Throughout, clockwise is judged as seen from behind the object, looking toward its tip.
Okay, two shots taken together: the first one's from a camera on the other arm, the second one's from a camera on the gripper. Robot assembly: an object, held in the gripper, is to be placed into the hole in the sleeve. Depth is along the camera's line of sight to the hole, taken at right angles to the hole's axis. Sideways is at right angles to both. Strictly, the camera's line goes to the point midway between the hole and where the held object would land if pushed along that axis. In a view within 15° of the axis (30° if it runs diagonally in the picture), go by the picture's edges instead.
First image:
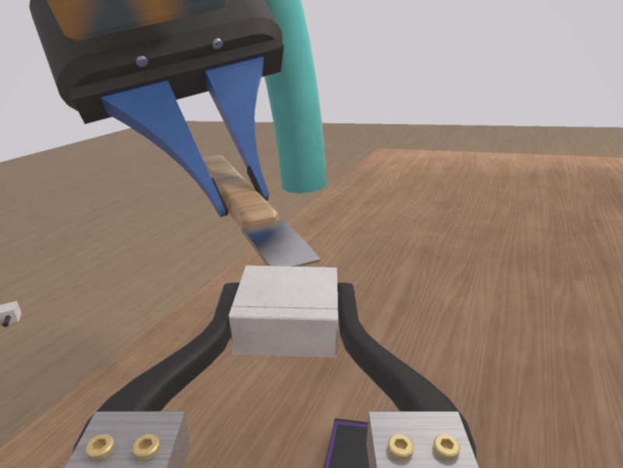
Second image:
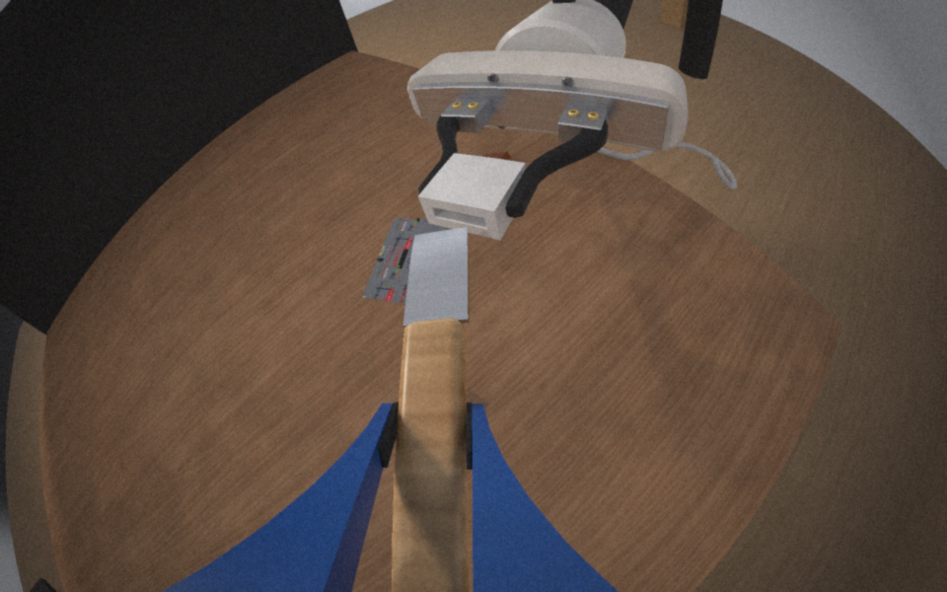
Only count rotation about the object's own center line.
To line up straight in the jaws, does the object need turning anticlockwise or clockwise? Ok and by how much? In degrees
10 deg clockwise
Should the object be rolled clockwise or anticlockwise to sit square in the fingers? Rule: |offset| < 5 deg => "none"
clockwise
